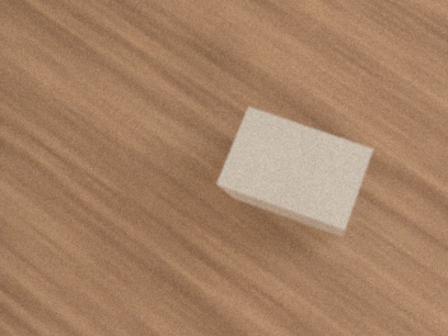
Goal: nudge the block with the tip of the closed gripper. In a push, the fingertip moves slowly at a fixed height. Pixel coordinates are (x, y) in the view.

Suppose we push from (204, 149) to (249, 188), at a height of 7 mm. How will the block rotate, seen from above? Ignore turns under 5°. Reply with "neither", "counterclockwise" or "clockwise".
counterclockwise
